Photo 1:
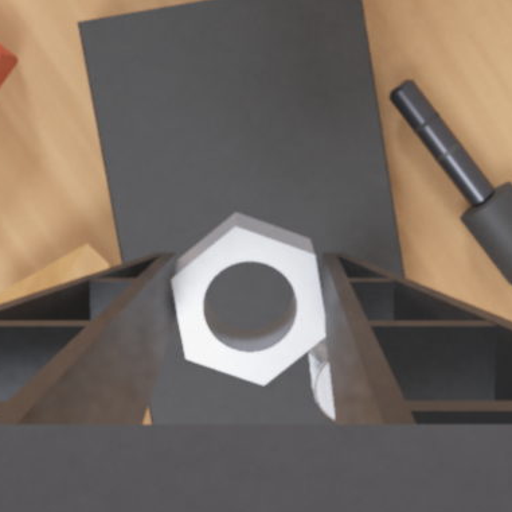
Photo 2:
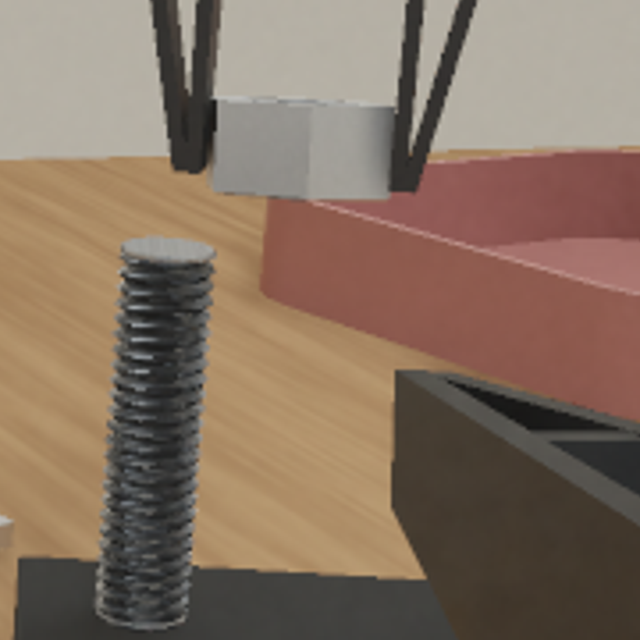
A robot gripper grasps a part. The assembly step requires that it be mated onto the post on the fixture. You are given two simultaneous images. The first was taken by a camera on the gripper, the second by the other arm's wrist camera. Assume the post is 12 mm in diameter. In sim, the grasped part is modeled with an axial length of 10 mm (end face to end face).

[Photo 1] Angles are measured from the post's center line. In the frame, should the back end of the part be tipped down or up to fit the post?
up
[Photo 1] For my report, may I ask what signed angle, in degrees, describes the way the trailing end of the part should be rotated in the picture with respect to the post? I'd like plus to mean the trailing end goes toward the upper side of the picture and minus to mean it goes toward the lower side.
+7°
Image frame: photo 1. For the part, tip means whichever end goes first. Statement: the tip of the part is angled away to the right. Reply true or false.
false
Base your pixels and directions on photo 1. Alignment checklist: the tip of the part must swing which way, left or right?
right
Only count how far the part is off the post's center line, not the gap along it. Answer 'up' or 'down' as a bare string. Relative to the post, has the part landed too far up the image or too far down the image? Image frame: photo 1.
up
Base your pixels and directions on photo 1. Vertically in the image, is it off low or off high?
High
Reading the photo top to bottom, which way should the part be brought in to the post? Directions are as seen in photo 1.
Toward the bottom
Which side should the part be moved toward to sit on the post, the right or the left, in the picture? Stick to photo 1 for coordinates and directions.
right
